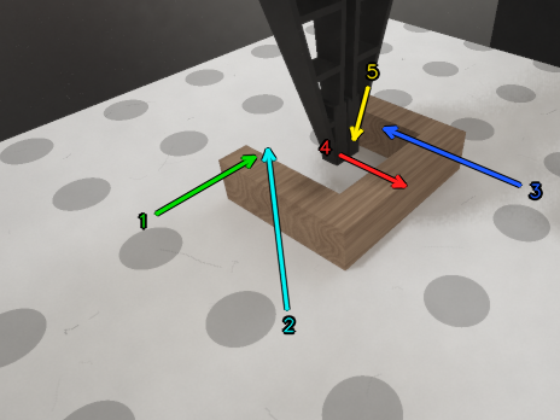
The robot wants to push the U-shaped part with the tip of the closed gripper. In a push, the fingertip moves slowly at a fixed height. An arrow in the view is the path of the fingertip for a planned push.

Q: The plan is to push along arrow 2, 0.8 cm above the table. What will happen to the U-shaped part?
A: It slides, and turns clockwise by about 30° (seen from above).
